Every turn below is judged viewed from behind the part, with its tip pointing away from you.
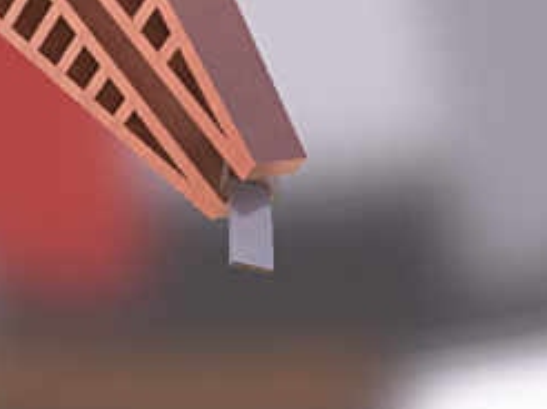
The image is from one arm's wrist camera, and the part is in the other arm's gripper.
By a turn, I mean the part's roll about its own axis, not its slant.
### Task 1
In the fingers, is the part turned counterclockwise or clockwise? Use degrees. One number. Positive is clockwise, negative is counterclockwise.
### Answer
11
